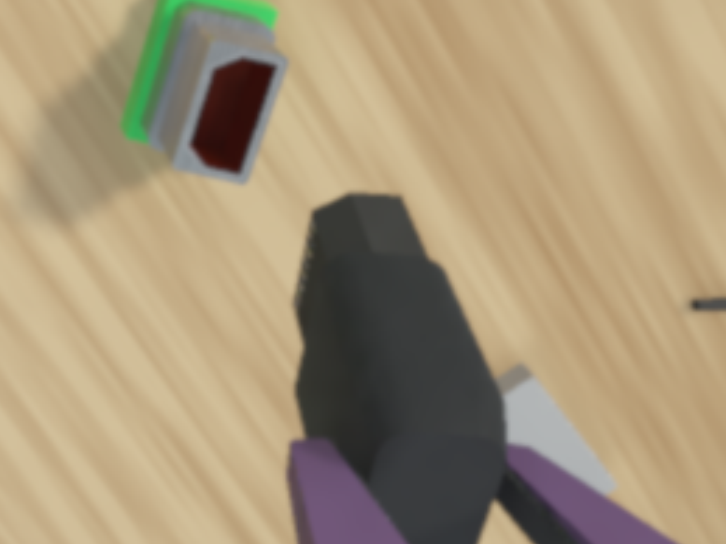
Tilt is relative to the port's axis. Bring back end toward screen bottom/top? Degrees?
Toward screen top, 11°

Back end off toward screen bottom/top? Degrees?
Toward screen bottom, 11°

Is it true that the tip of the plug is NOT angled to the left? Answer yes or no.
yes

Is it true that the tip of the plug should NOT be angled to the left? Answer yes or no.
no

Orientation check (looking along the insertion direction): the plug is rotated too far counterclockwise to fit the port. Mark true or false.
True
